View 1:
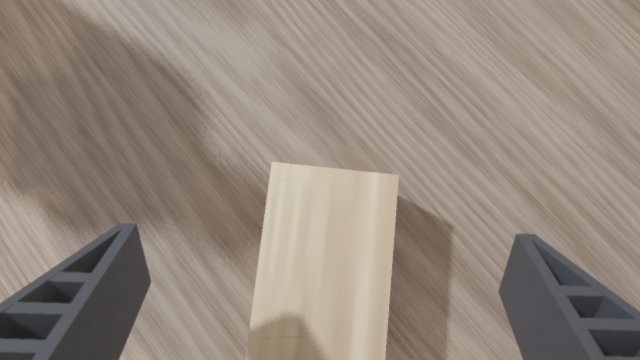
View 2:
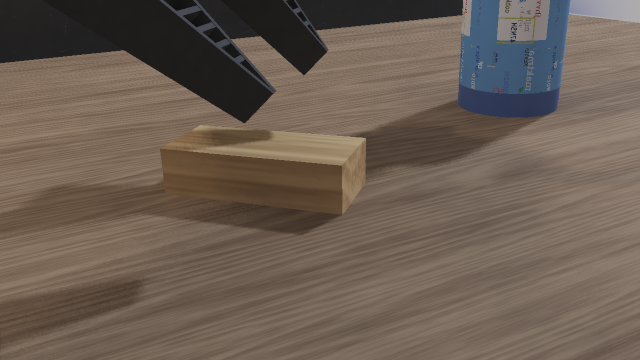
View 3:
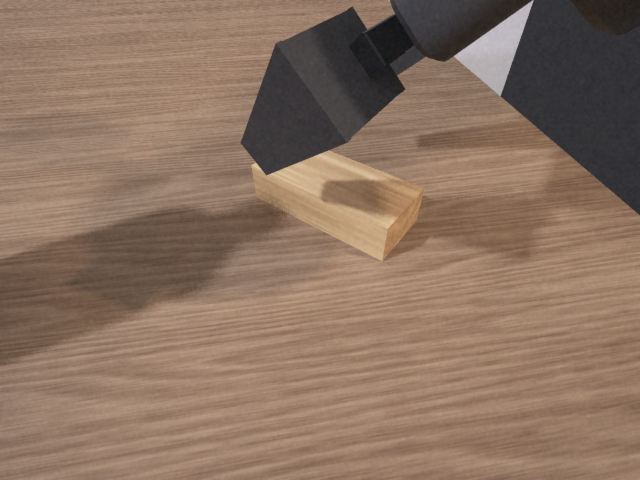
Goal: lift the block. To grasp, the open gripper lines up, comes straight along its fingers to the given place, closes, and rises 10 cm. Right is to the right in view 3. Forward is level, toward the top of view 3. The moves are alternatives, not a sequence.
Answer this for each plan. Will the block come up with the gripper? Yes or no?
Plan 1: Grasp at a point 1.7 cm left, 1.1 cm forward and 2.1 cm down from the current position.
No
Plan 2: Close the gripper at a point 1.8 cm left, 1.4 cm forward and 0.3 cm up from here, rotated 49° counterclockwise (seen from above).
No
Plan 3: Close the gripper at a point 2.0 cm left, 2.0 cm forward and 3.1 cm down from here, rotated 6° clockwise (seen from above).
Yes
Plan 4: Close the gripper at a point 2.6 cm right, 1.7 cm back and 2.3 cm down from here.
No
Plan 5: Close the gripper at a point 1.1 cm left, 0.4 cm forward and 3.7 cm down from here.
Yes
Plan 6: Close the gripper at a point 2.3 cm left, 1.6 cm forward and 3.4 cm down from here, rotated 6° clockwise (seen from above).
Yes
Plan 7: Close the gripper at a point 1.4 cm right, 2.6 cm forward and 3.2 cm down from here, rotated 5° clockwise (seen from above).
No
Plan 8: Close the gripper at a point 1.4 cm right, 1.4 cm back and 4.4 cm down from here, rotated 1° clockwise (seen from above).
Yes
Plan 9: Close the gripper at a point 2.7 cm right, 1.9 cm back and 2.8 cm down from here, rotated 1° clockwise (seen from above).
Yes
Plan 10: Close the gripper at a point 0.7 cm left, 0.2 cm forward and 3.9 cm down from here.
Yes
